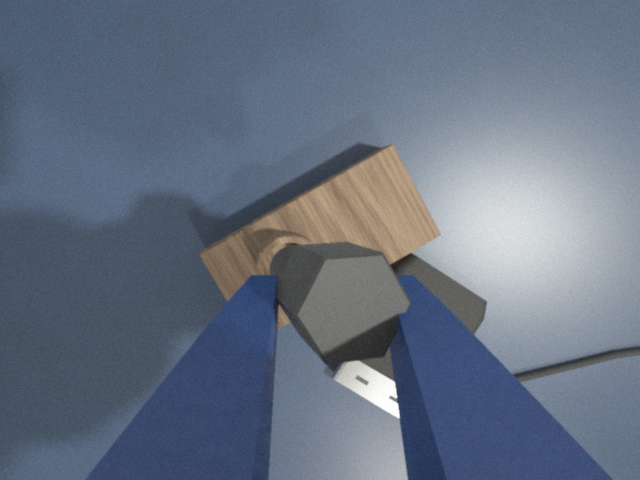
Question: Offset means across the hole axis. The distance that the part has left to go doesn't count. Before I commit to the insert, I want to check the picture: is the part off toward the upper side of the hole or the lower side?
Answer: It's off toward the upper side in the picture.
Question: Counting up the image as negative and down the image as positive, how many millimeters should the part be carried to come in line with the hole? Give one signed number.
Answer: +4 mm
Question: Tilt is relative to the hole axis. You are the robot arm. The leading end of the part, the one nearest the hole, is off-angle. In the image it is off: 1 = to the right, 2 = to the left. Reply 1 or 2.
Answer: 2
